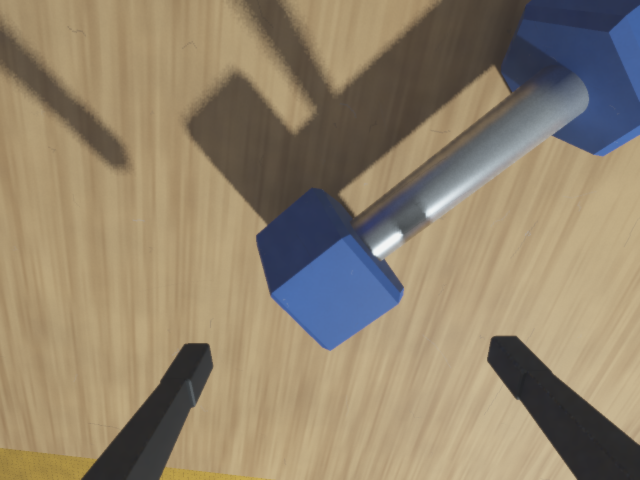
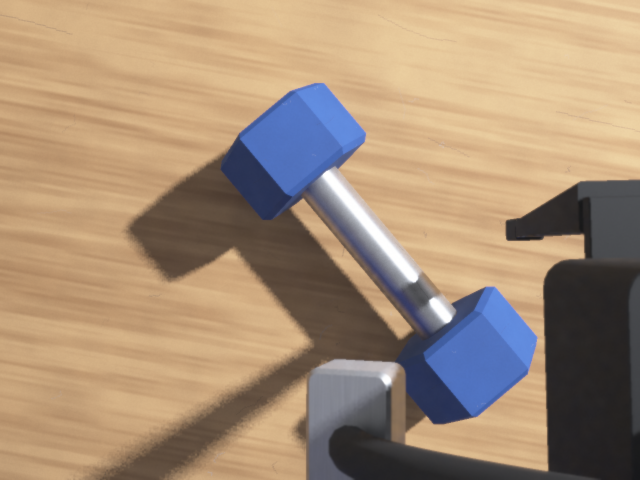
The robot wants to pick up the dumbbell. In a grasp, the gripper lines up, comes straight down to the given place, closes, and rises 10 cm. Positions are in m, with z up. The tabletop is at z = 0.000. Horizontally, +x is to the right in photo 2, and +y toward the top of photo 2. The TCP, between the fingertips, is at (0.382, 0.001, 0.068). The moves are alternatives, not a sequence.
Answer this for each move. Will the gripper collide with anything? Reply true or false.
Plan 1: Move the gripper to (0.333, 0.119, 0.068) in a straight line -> false
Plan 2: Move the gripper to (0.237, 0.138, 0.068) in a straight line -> false
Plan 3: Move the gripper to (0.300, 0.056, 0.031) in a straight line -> true
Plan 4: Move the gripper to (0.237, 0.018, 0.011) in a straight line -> true
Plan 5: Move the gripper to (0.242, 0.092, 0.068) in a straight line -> false
